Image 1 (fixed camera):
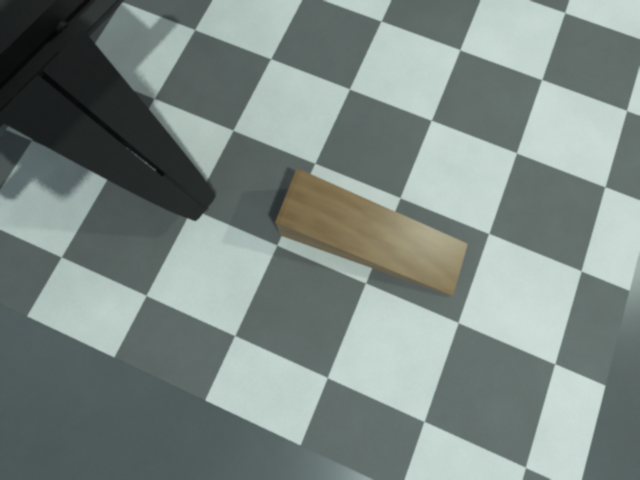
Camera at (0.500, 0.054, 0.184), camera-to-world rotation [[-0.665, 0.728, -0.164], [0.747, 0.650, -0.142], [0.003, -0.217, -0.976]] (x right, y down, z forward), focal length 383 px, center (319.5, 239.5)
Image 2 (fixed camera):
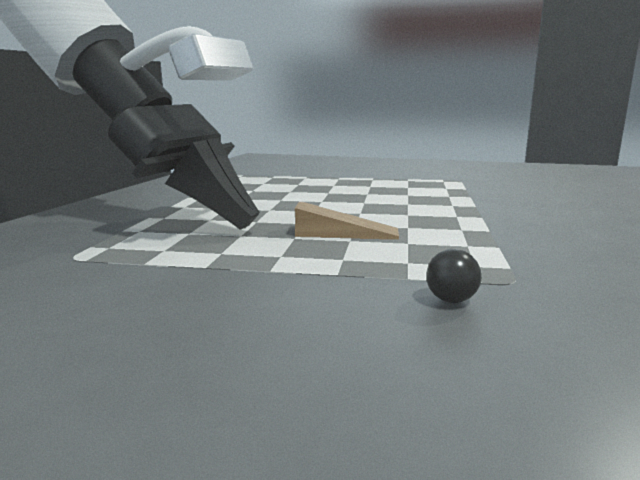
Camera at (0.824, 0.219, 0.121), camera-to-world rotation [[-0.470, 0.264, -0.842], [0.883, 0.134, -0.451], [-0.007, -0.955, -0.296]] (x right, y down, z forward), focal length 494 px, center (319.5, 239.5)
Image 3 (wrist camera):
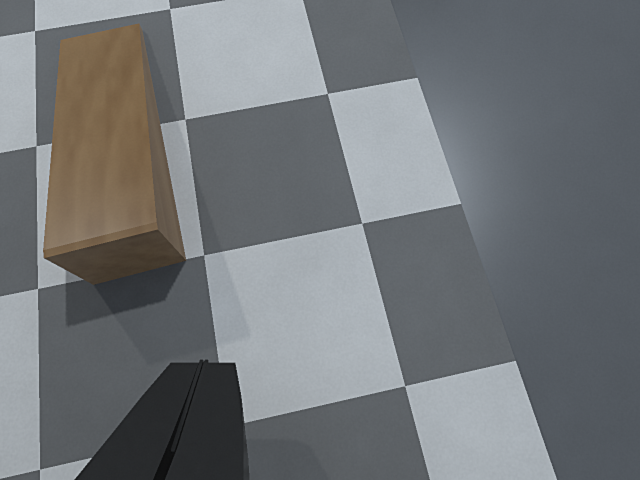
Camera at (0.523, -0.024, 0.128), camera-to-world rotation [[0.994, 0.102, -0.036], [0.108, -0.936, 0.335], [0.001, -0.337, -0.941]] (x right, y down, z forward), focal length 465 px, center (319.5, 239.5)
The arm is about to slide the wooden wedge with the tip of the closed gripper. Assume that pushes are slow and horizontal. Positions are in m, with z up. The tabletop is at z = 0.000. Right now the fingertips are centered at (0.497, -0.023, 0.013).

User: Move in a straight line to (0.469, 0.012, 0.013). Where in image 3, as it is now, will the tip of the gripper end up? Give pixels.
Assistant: (129, 239)

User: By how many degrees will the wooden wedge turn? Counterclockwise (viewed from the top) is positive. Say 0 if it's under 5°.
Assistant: 0

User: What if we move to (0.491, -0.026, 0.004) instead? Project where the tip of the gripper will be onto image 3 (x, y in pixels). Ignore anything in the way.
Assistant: (191, 399)
